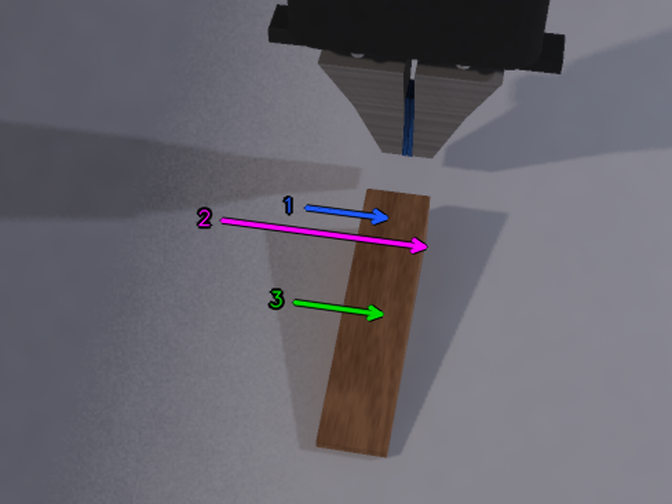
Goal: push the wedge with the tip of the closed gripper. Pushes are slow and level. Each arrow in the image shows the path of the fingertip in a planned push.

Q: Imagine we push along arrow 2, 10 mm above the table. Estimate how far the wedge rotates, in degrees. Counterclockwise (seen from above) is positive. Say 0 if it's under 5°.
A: -37
